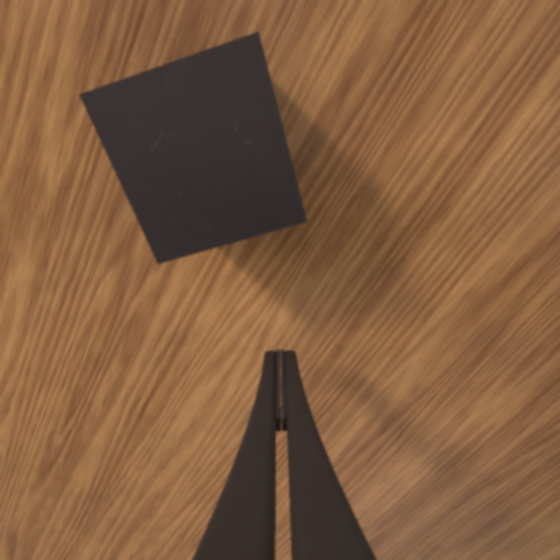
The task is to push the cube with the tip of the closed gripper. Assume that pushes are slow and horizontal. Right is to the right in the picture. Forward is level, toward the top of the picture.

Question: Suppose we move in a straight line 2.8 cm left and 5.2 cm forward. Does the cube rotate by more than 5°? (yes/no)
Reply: yes
